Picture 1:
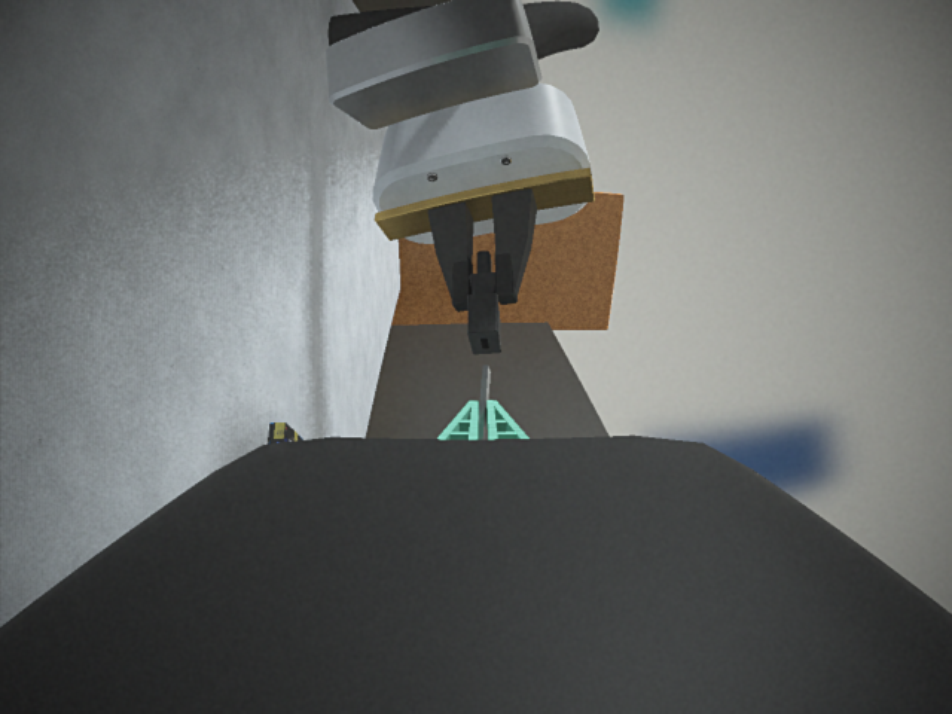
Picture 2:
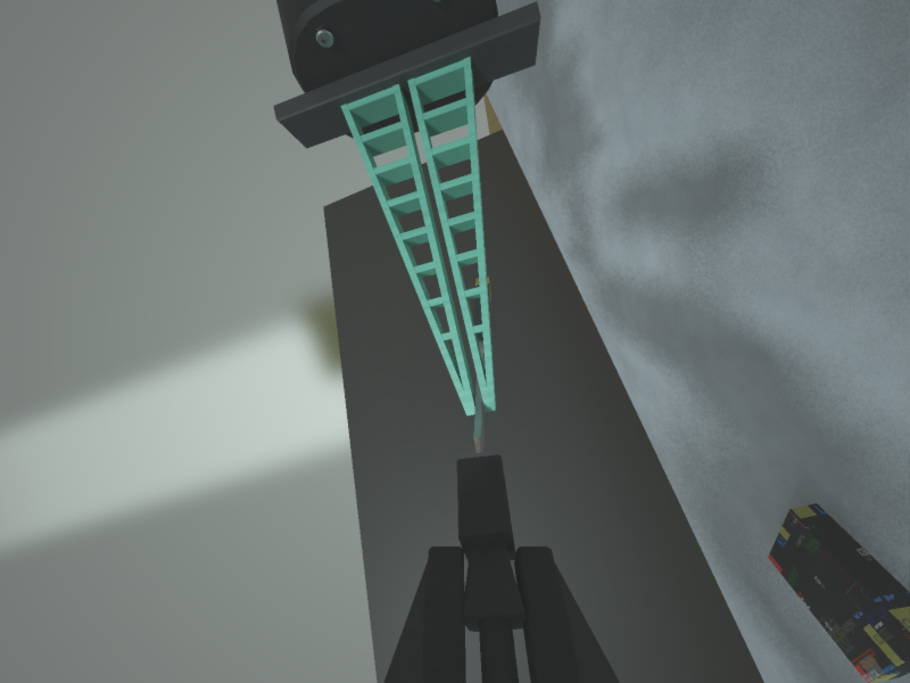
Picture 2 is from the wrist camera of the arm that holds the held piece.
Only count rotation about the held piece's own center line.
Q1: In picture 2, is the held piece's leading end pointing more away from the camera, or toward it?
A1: away
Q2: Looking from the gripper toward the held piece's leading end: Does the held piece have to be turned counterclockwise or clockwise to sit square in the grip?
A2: clockwise
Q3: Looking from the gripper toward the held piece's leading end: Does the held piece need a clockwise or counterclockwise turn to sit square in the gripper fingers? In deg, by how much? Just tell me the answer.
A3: clockwise, 9 degrees
